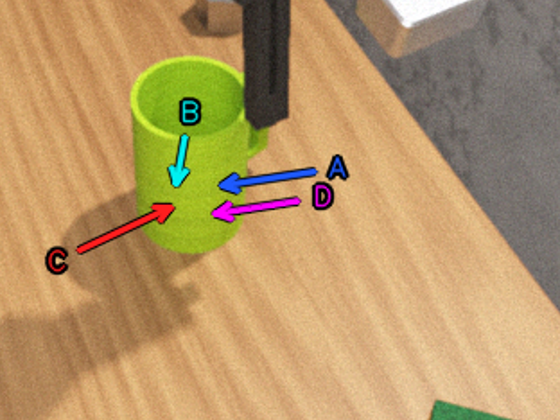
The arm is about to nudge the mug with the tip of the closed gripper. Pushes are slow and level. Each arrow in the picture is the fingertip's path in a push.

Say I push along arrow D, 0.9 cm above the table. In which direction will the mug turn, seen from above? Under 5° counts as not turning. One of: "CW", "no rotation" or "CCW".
CW

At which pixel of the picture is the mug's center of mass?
(198, 157)

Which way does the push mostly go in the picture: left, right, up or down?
left
